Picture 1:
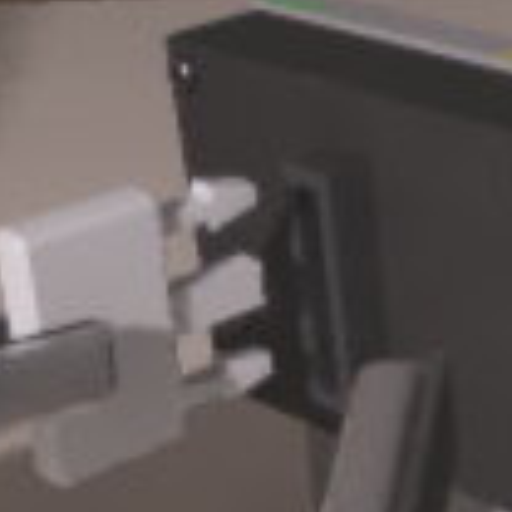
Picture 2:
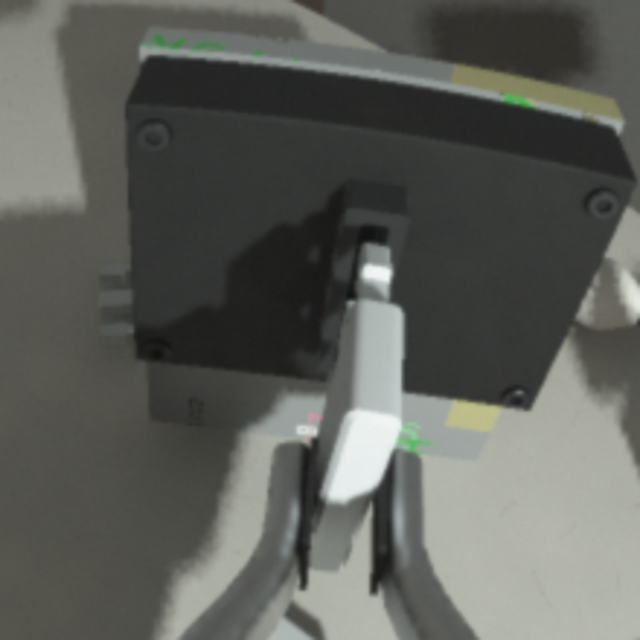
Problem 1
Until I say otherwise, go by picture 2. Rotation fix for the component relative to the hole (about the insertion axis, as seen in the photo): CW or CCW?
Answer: CCW
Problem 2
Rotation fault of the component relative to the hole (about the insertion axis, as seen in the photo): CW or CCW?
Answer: CW
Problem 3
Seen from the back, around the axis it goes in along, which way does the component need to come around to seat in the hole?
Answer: Counterclockwise
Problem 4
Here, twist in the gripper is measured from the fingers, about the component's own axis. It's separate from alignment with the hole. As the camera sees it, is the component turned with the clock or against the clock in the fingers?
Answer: with
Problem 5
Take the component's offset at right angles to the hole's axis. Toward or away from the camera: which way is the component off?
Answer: Toward the camera
